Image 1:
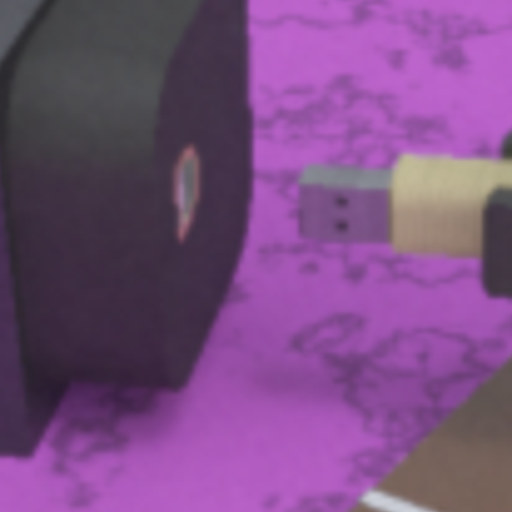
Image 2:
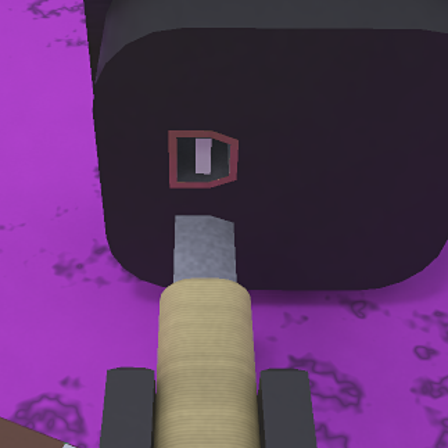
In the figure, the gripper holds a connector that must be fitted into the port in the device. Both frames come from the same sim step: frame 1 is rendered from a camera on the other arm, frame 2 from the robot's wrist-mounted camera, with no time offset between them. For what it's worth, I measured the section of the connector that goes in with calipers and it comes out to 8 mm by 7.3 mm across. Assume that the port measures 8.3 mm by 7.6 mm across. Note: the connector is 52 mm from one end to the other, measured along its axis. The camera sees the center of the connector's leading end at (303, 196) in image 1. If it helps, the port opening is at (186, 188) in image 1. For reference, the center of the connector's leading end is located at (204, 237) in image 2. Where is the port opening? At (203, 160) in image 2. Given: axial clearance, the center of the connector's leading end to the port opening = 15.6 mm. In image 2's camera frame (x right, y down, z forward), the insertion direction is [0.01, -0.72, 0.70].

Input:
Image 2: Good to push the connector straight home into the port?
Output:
Yes. It's lined up and straight, so push it straight in.
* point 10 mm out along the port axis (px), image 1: (261, 193)
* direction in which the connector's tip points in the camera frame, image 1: [-0.96, -0.10, 0.25]
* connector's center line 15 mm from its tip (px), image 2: (205, 329)
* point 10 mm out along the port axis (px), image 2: (203, 207)
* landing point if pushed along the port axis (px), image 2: (203, 159)
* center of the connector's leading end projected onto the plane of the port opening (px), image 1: (186, 188)
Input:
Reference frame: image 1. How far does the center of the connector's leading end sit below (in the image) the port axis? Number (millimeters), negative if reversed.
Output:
0
